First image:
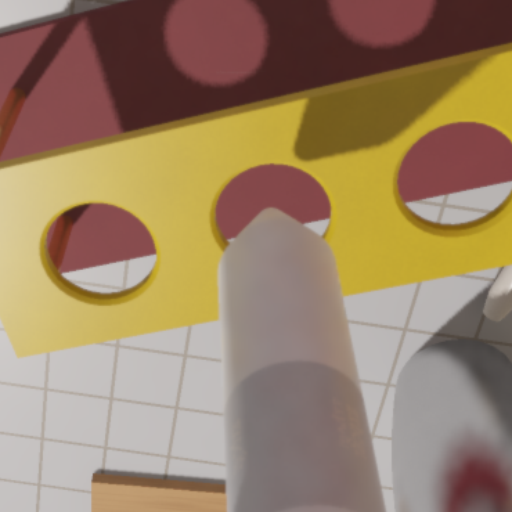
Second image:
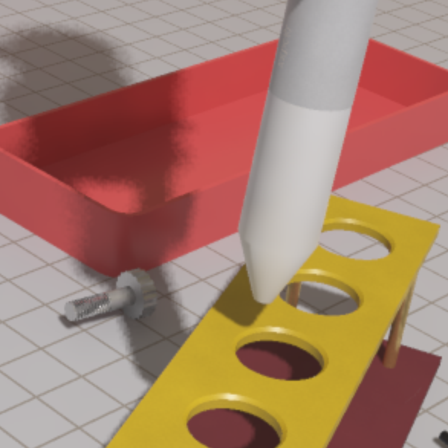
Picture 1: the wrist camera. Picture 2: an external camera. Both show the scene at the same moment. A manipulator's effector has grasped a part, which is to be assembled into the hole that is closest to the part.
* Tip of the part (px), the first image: (270, 219)
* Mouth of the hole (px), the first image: (272, 218)
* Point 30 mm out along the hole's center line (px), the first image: (272, 288)
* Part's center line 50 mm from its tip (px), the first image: (287, 358)
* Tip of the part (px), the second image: (263, 298)
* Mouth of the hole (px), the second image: (280, 352)
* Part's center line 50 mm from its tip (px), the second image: (298, 147)
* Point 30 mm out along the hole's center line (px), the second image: (296, 268)
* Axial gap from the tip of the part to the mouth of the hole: 15.9 mm
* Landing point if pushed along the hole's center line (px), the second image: (255, 342)
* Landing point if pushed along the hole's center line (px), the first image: (270, 185)
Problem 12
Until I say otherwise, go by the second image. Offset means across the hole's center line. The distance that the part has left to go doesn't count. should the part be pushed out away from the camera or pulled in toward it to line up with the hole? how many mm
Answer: pulled in toward the camera, 3.2 mm
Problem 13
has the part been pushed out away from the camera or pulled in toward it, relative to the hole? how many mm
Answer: pushed out away from the camera, 3.2 mm
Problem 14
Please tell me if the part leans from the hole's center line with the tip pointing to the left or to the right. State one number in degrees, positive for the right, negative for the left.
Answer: -2
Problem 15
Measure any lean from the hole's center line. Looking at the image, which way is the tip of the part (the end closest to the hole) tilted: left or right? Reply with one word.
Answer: left
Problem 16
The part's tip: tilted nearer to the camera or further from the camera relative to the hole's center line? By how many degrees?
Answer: Nearer, 3°
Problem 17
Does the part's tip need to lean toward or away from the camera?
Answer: It needs to lean away from the camera.
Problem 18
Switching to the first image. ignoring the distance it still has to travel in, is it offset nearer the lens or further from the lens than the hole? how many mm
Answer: nearer the lens, 8.6 mm
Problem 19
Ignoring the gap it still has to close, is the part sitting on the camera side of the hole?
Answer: Yes
